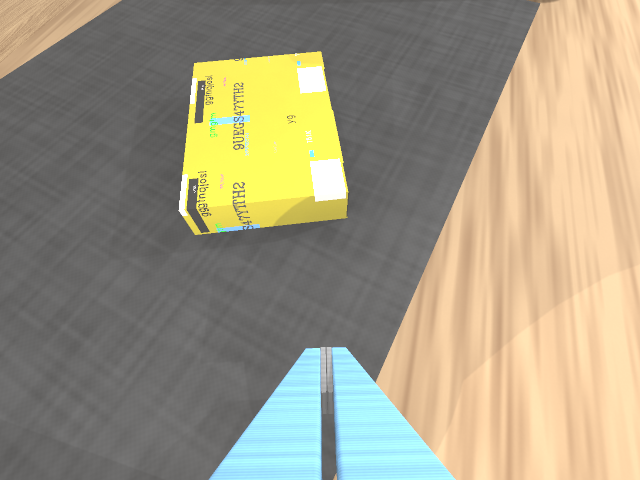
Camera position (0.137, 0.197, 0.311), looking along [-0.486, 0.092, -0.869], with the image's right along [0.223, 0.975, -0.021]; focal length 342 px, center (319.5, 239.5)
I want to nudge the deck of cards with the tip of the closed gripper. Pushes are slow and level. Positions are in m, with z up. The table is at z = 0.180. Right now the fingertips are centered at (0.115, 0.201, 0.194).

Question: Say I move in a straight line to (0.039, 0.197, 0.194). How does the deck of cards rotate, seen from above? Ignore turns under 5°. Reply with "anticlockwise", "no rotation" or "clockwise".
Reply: no rotation
